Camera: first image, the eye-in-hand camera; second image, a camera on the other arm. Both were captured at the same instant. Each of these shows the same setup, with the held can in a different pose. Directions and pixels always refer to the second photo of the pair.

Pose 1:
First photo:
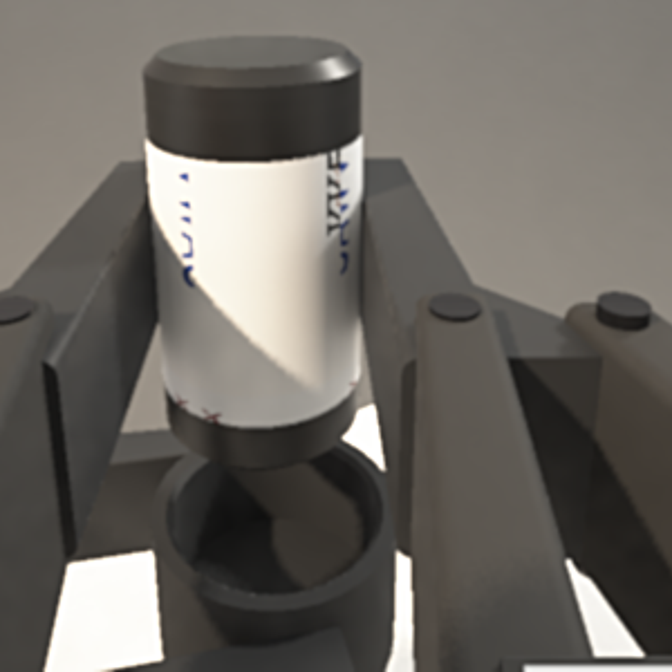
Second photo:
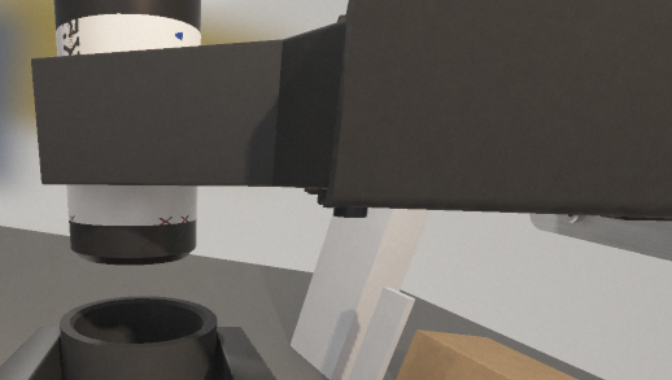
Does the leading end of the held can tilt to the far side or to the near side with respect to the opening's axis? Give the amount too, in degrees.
0 deg
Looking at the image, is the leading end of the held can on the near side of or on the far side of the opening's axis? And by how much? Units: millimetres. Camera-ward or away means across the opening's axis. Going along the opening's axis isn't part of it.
near side, 1 mm
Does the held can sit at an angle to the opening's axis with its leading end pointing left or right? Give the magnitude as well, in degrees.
0 deg
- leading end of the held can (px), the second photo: (134, 253)
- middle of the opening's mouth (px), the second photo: (139, 317)
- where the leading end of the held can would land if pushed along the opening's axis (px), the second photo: (135, 319)

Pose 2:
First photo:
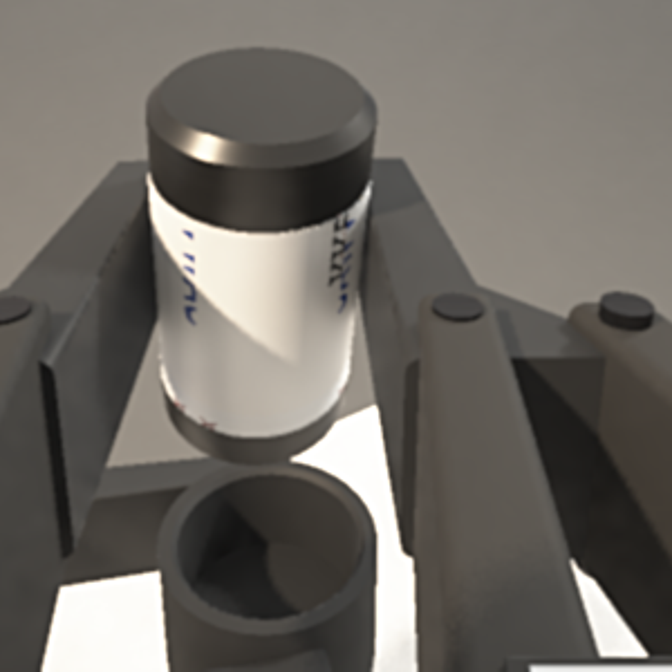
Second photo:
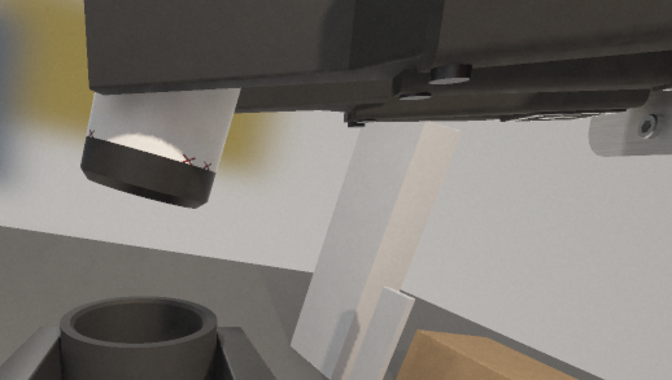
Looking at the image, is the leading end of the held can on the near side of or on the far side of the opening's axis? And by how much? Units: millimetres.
near side, 2 mm
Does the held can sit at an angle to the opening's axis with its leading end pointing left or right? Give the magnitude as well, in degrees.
left, 15 deg
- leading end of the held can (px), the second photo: (142, 193)
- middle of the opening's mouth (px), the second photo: (139, 317)
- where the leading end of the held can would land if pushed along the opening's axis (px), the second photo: (145, 320)

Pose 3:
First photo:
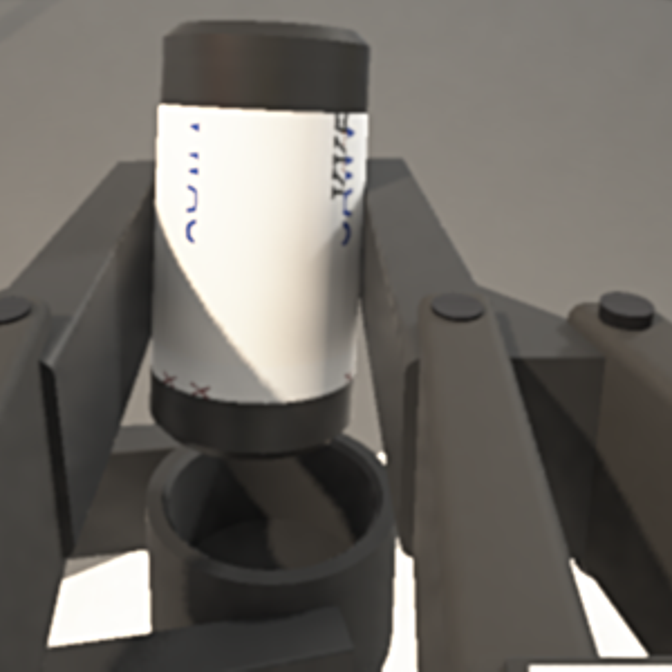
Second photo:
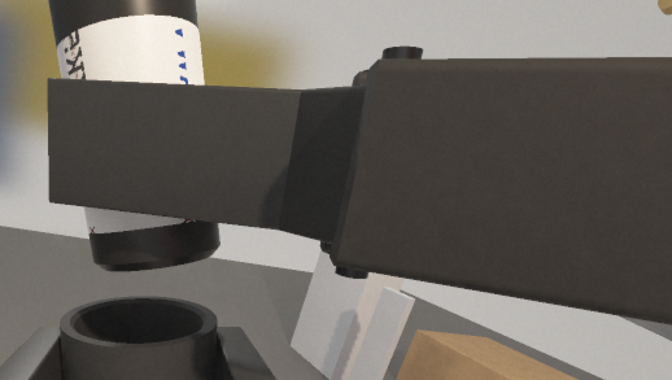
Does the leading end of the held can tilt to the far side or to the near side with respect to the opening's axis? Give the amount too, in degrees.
near side, 4 deg
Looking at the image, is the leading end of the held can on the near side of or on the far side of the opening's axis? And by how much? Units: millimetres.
near side, 5 mm
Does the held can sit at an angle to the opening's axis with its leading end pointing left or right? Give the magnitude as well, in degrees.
right, 7 deg
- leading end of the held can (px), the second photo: (158, 260)
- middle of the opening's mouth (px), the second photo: (139, 317)
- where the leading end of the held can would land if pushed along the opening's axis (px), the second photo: (158, 323)
